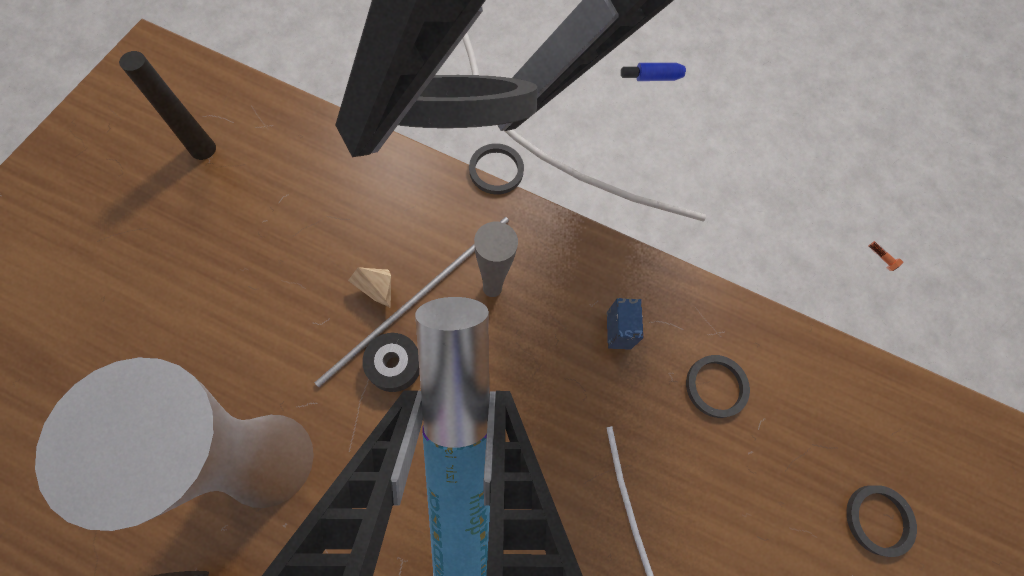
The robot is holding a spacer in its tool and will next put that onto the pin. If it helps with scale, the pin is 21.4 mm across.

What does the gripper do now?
Swing the spacer's rear end 3° away from the camera, pivoting on its leading end. Shift the spacer 7.9 mm away from the camera. Then slide it straight on.
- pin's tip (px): (452, 312)
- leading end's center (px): (452, 110)
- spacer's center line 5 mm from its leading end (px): (451, 88)
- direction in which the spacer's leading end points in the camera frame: [0.00, 0.88, 0.47]
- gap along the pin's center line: 58.0 mm
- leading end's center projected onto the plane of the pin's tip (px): (460, 325)
